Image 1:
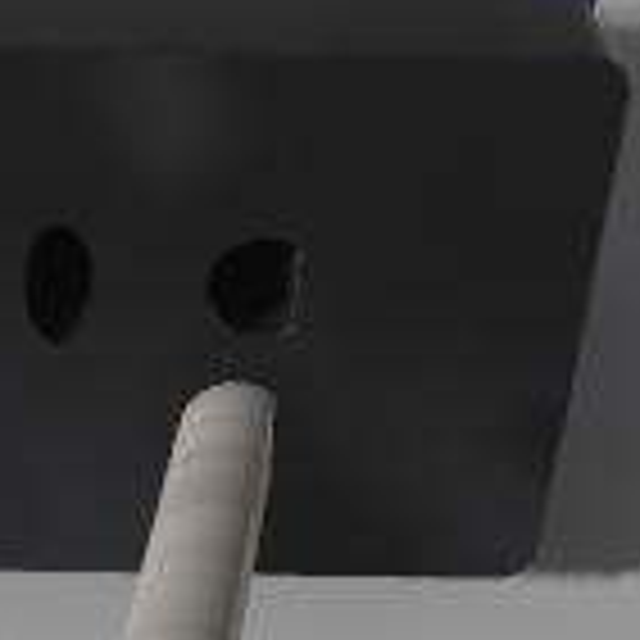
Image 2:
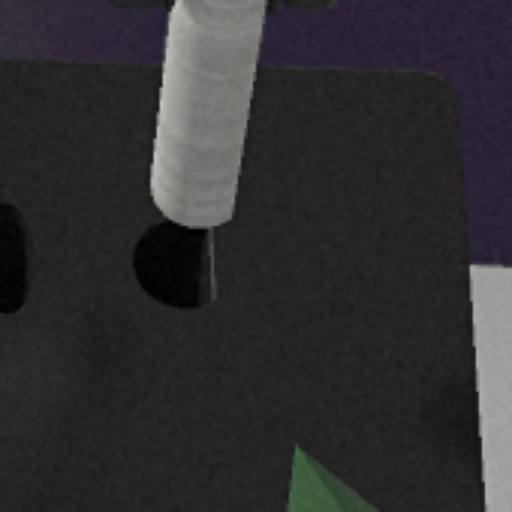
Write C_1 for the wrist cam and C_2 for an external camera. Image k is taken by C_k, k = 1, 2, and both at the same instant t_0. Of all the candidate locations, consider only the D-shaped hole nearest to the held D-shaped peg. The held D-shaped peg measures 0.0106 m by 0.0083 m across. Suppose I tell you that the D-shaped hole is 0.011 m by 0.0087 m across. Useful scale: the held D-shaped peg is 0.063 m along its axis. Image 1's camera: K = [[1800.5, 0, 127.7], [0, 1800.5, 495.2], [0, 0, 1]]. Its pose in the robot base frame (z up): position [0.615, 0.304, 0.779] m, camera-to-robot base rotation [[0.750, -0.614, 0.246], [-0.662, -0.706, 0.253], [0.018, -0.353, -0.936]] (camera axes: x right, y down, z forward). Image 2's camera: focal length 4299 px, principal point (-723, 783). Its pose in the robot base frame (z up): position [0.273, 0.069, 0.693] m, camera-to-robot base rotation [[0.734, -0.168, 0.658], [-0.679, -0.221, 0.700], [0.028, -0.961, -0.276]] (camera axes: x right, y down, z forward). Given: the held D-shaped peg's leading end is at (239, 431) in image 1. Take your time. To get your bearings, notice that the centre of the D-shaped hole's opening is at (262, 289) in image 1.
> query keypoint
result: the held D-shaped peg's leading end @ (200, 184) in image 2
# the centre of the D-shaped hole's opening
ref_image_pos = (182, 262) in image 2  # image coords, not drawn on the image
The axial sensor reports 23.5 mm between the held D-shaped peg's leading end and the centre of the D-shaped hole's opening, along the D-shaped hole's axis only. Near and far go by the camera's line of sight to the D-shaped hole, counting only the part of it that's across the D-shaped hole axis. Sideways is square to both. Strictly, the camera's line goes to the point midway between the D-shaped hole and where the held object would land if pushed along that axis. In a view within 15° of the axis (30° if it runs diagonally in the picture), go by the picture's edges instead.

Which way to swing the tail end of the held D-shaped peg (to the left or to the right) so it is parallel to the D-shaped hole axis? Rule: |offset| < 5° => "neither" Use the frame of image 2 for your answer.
right
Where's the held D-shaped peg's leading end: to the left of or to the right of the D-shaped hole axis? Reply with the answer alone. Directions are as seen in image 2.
left
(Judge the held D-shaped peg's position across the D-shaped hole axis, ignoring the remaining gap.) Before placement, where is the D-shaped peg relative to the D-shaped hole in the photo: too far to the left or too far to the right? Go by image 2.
It's too far to the left.
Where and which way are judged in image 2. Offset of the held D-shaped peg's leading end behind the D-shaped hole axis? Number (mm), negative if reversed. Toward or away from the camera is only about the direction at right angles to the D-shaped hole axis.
-2.6
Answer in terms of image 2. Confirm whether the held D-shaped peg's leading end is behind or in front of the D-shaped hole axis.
in front
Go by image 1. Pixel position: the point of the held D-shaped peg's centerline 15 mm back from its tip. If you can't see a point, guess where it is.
(218, 529)
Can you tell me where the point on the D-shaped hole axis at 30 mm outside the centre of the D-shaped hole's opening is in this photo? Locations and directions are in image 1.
(283, 465)
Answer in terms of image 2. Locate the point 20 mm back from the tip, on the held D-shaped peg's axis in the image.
(212, 101)
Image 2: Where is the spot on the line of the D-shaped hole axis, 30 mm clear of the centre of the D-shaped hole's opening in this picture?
(246, 151)
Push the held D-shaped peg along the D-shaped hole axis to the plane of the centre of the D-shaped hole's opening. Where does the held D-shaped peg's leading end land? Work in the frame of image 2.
(152, 270)
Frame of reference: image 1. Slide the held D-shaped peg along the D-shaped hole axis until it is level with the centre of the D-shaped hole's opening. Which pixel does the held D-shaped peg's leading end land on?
(227, 298)
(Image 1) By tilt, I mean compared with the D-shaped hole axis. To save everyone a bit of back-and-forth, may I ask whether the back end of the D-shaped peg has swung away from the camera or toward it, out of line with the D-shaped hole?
Toward
